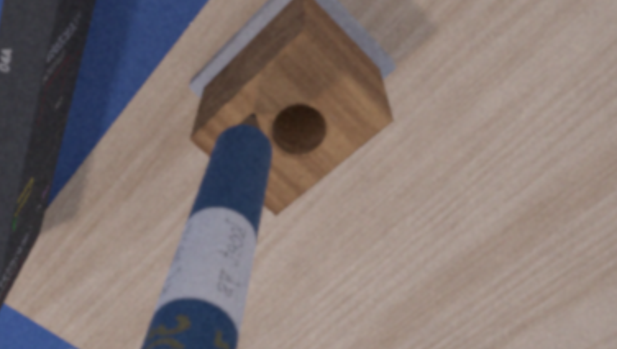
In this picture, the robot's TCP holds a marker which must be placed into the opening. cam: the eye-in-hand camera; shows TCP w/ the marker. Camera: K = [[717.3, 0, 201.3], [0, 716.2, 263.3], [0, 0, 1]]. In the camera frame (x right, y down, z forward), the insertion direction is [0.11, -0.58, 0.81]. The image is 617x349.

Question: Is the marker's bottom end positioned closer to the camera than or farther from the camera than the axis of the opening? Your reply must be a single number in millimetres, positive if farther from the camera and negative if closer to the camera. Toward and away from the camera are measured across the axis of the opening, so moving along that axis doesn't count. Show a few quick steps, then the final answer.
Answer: Leading end at (253, 115), opening at (298, 131)
Gap along the axis ≈ 1.6 mm
Pushed straight in, it lands at (253, 113)
Its miss has a component of 16.5 px closer to the camera
Scale that way ≈ 2.81 px/mm
Offset = 16.5 / 2.81 = 5.9 mm
Answer: -5.9

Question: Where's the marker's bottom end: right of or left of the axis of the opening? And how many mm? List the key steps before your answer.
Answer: Leading end at (253, 115), opening at (298, 131)
Gap along the axis ≈ 1.6 mm
Pushed straight in, it lands at (253, 113)
Its miss has a component of 46.5 px left
Scale that way ≈ 3.04 px/mm
Offset = 46.5 / 3.04 = 15.3 mm
Answer: 15.3 mm left

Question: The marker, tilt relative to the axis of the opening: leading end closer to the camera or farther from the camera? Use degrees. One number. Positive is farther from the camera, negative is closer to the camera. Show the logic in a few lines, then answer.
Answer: Leading end at (253, 115)
50 mm back along its center line: (235, 182)
If it were straight, that would be at (244, 191)
The difference has a component of 8.4 px closer to the camera
At about 3.24 px/mm, that's 8.4 / 3.24 = 2.6 mm
Its rear end leans asin(2.6 / 50) = 3° that way, so its leading end points farther from the camera
Answer: +3

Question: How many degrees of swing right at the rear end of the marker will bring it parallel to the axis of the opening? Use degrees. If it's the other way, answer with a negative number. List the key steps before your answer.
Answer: Leading end at (253, 115)
50 mm back along its center line: (235, 182)
If it were straight, that would be at (244, 191)
The difference has a component of 9.6 px left
At about 3.7 px/mm, that's 9.6 / 3.7 = 2.6 mm
Its rear end leans asin(2.6 / 50) = 3° that way, so its leading end points right
Answer: +3
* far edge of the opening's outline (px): (297, 156)
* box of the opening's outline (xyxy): [271, 105, 326, 156]
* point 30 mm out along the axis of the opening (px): (299, 174)
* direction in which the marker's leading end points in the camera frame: [0.16, -0.53, 0.83]
